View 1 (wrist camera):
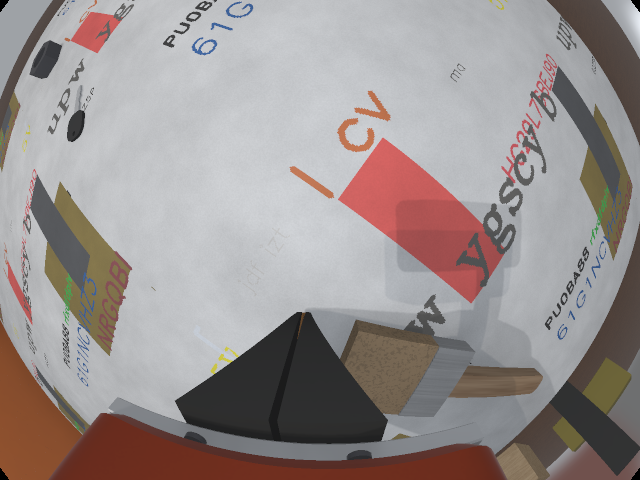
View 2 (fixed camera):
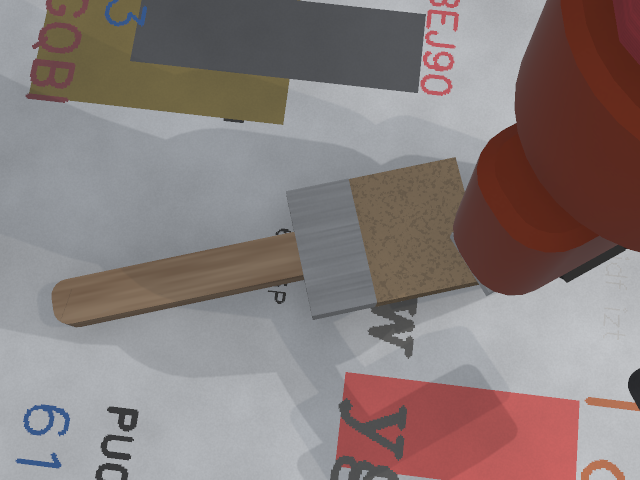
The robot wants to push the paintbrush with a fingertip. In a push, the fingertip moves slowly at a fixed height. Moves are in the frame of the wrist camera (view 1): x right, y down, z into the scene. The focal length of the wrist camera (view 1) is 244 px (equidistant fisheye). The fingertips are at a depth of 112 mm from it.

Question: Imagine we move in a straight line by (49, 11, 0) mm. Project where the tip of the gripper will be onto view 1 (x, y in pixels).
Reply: (401, 336)

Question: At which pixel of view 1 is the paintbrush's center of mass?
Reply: (444, 380)

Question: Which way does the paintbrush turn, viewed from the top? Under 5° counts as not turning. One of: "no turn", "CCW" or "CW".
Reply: CW

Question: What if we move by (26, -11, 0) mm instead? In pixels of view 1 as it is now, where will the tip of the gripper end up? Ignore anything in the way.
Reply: (358, 297)
